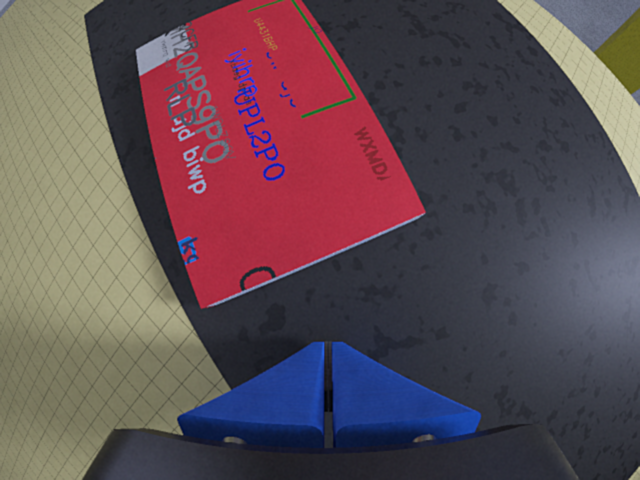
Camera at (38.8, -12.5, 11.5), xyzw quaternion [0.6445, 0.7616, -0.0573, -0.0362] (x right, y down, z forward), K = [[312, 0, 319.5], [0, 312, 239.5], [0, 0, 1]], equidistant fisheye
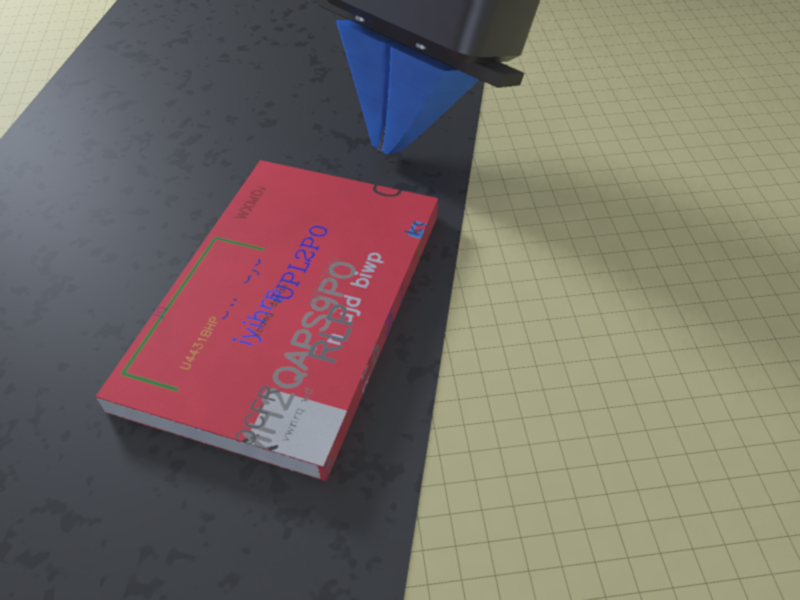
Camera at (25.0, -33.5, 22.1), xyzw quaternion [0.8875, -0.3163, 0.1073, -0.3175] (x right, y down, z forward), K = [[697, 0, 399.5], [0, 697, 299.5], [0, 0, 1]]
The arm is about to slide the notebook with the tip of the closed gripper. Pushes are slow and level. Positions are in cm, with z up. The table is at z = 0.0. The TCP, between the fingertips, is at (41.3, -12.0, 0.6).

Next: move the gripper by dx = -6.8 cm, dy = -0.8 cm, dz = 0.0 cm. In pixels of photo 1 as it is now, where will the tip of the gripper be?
(337, 164)

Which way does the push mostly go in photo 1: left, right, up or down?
up

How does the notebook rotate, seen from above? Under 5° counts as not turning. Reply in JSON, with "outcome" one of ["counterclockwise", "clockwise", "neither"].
{"outcome": "counterclockwise"}

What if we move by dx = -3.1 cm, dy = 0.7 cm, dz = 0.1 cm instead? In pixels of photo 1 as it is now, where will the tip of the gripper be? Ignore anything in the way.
(361, 268)

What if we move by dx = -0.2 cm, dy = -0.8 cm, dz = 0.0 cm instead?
(305, 342)

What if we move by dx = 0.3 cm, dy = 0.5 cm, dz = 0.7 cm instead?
(341, 366)
